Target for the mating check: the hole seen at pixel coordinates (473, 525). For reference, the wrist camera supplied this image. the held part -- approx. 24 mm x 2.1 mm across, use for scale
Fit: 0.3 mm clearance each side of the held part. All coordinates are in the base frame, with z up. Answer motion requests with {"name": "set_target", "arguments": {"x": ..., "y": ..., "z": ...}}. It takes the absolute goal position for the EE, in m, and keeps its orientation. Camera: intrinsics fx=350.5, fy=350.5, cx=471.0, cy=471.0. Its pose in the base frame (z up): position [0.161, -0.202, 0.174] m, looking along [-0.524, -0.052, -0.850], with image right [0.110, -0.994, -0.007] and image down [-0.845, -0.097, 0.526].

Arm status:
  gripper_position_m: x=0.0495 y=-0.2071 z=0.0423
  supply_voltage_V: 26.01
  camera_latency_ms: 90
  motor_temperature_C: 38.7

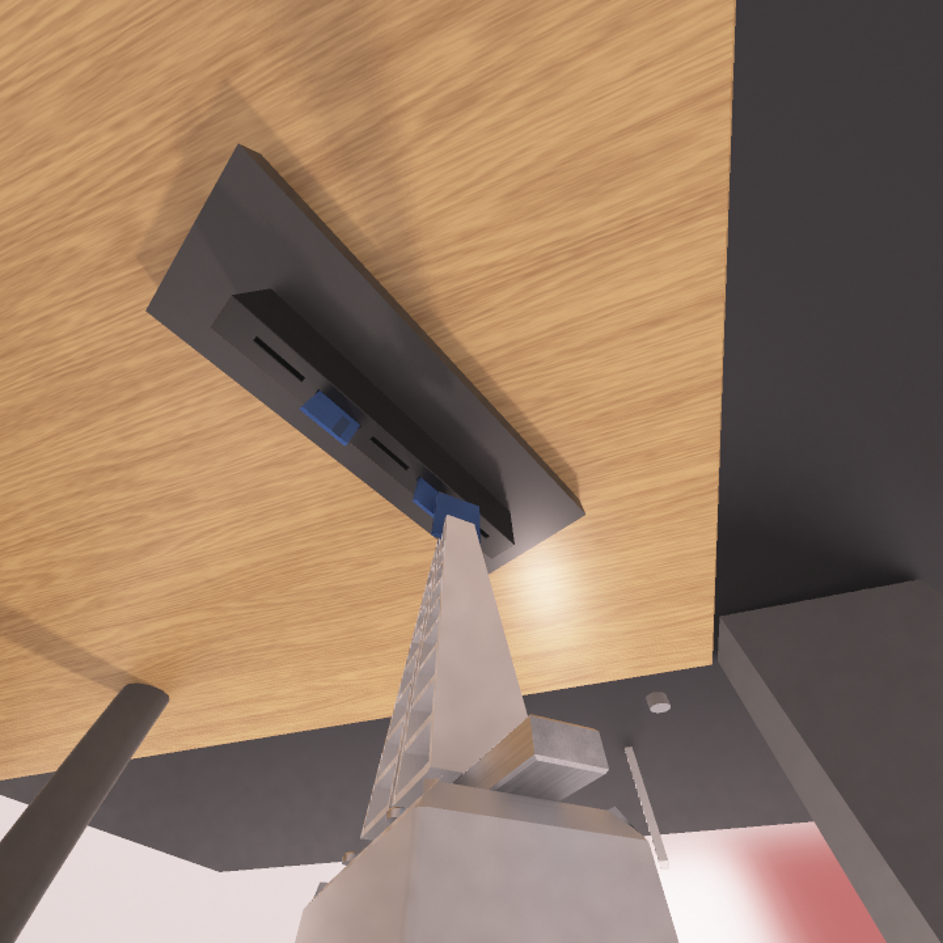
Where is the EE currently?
x=0.0495 y=-0.2071 z=0.0423
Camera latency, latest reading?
90 ms
